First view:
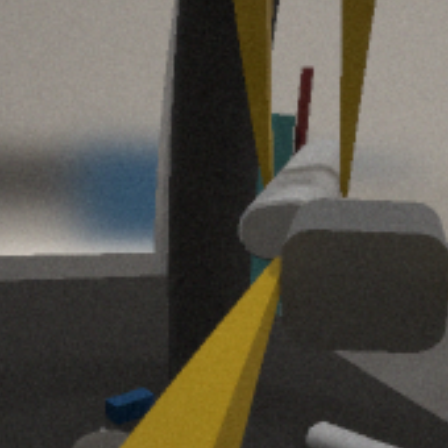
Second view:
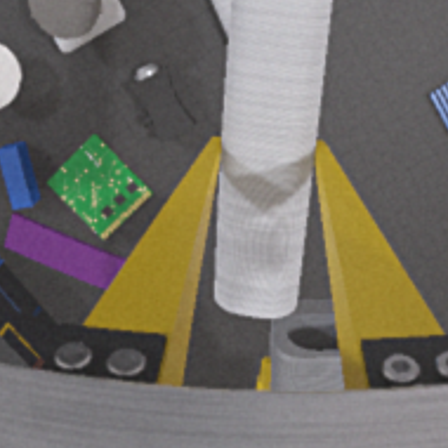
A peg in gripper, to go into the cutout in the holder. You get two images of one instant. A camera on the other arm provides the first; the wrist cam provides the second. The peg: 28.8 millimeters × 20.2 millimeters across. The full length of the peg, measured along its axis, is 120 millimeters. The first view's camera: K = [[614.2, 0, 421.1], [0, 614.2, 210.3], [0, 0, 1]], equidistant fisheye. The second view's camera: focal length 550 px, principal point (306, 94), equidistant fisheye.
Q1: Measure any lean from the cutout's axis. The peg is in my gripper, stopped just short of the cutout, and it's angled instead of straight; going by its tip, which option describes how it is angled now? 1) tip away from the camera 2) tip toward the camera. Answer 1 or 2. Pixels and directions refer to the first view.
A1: 2

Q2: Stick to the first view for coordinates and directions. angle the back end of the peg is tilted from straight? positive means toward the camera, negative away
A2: -2°

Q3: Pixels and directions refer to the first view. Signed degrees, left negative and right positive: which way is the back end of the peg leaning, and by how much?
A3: +3°

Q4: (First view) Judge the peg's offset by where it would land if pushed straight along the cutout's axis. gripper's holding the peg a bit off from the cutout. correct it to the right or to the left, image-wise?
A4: to the right
